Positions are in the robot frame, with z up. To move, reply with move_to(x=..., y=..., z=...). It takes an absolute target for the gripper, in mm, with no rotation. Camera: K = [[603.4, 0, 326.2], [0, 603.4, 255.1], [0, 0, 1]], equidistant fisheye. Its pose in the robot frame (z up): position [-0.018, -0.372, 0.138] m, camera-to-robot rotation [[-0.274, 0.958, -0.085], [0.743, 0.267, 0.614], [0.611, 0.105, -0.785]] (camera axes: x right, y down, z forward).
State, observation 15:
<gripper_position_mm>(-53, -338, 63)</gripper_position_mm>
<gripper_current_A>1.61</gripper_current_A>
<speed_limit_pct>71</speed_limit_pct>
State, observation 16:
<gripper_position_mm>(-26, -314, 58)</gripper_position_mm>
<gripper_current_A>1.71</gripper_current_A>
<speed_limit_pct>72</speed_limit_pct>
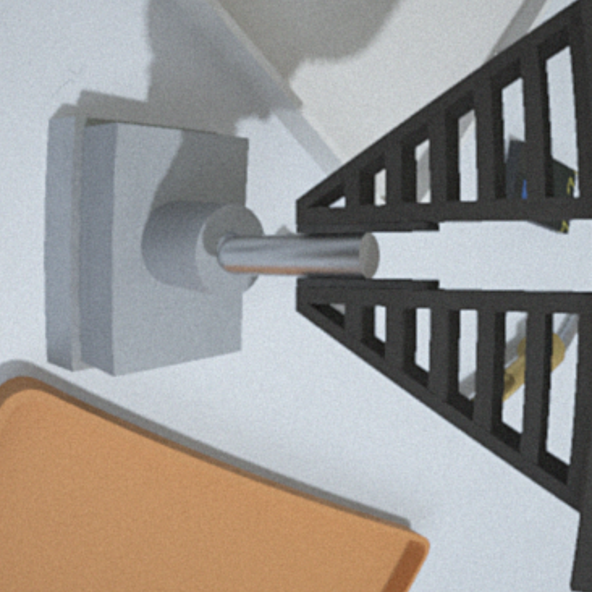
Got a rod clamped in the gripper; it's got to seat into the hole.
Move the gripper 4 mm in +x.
move_to(x=-22, y=-314, z=58)

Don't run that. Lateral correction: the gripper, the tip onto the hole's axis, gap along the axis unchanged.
move_to(x=-28, y=-309, z=57)
